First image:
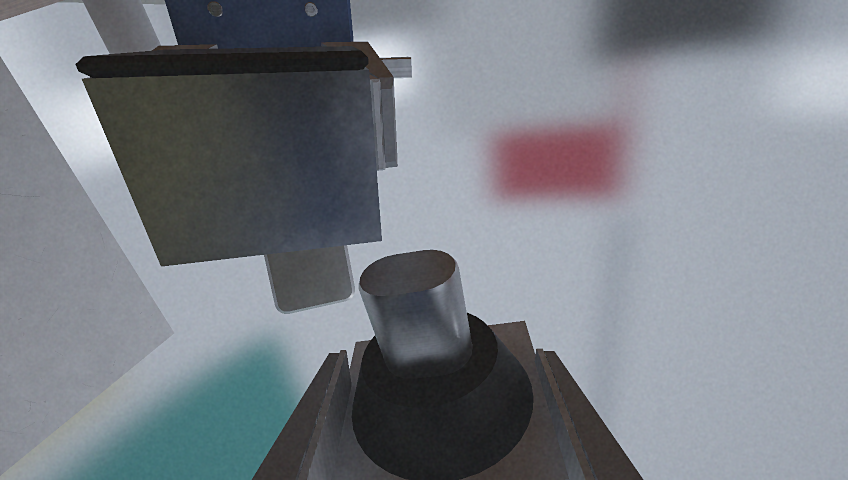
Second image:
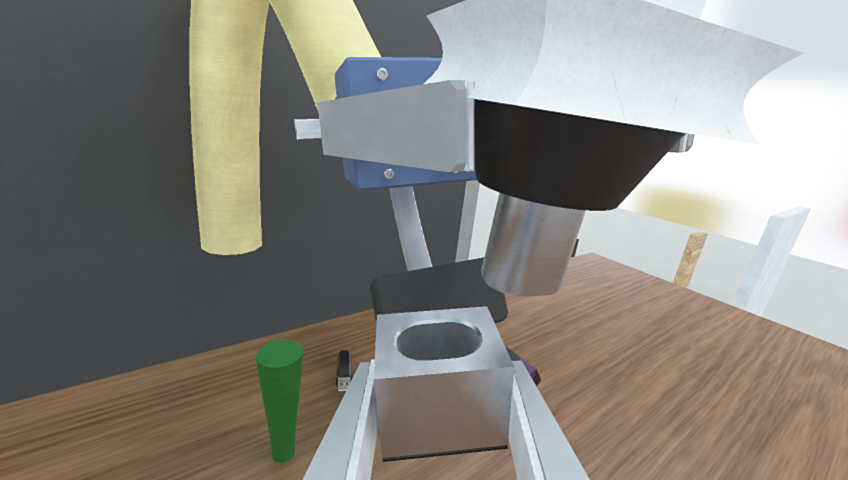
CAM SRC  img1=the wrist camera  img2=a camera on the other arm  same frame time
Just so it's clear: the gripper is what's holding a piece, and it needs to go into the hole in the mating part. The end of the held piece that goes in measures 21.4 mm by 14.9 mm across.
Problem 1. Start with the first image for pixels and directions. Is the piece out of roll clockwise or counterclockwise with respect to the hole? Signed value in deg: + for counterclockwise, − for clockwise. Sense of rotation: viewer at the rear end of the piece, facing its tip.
13.5
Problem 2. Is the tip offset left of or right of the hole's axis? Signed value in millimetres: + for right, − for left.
21.7
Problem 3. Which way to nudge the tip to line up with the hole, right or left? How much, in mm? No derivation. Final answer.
Left, 21.7 mm
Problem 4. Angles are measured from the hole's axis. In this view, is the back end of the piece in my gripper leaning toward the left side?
No
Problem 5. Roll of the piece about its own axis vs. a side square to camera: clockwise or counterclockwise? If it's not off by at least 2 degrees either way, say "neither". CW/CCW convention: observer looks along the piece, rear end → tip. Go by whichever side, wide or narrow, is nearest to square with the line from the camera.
Counterclockwise
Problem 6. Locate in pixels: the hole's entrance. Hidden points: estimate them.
(285, 217)
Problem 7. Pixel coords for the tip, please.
(407, 271)
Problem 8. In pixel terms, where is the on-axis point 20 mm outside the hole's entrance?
(304, 303)
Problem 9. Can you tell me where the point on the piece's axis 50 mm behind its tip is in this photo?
(444, 414)
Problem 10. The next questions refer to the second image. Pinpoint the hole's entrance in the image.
(438, 337)
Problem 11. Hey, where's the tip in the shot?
(520, 281)
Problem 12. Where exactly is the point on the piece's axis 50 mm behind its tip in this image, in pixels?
(578, 70)
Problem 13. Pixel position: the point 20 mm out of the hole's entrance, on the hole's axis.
(436, 269)
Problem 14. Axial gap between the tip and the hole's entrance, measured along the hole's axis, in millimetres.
13.7 mm
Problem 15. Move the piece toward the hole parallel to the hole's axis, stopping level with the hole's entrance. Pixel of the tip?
(516, 326)
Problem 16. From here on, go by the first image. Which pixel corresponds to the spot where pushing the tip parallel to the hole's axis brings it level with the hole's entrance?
(404, 211)
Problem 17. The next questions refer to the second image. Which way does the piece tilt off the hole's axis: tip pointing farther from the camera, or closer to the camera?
Closer
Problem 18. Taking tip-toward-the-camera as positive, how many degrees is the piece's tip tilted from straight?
2.1 degrees
